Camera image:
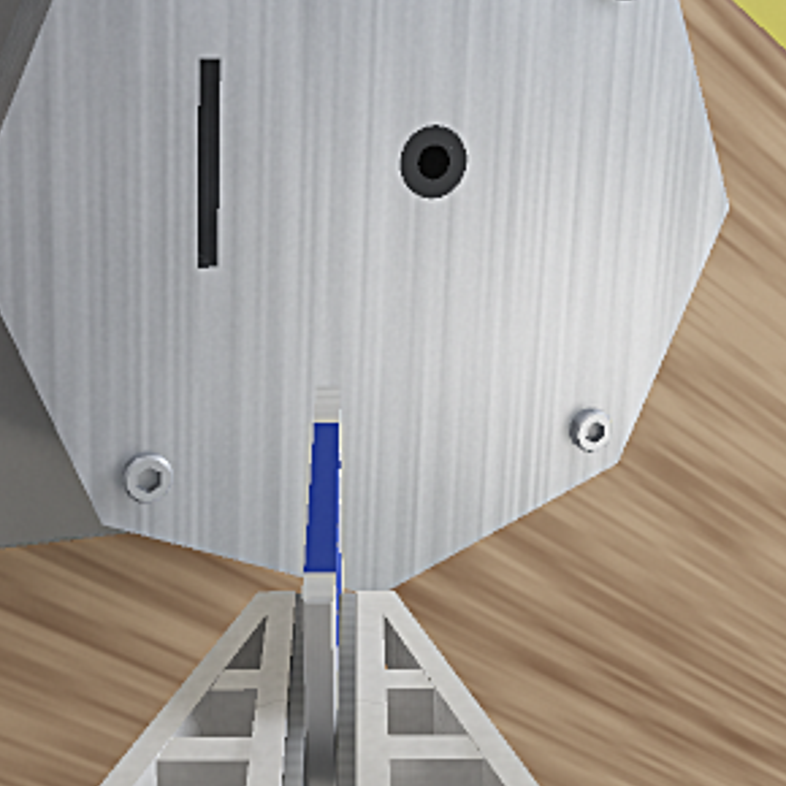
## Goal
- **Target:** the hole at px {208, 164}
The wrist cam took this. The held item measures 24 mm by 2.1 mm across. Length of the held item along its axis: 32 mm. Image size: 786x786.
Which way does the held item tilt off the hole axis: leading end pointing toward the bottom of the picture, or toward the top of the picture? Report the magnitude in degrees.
7 degrees up
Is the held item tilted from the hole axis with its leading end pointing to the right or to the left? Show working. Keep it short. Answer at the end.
Leading end at (330, 503)
30 mm back along its center line: (322, 731)
If it were straight, that would be at (480, 668)
The difference has a component of 148.3 px to the left
At about 13.69 px/mm, that's 148.3 / 13.69 = 10.8 mm
Its rear end leans asin(10.8 / 30) = 21° that way, so its leading end points to the right
=> right
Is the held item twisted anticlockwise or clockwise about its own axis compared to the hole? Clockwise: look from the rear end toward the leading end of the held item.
anticlockwise
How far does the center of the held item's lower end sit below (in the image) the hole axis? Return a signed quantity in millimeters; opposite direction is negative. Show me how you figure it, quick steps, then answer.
Leading end at (330, 503), hole at (208, 164)
Gap along the axis ≈ 38.8 mm
Pushed straight in, it lands at (219, 382)
Its miss has a component of 217.8 px toward the bottom of the picture
Scale that way ≈ 8.22 px/mm
Offset = 217.8 / 8.22 = 26.5 mm
=> +26.5
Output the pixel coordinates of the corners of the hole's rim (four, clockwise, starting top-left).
(198, 57), (220, 58), (218, 267), (197, 268)
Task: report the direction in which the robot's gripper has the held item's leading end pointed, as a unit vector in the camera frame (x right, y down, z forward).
[0.00, -0.34, 0.94]
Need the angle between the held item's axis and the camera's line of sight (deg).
31
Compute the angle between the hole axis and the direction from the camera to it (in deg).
16
